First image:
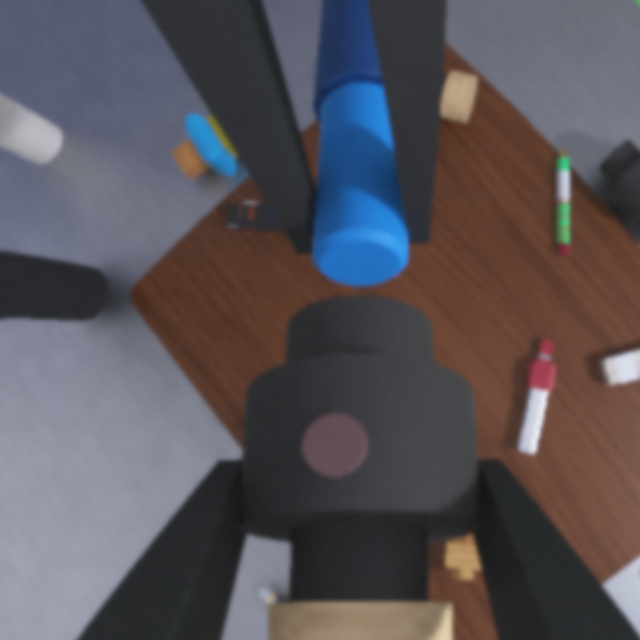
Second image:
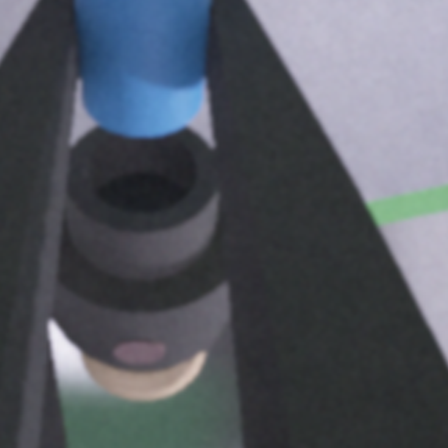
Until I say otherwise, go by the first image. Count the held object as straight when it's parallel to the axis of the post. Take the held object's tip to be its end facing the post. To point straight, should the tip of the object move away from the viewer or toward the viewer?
away
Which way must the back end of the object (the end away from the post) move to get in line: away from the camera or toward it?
Toward it
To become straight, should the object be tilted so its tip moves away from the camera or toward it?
It should be tilted so its tip moves away from the camera.
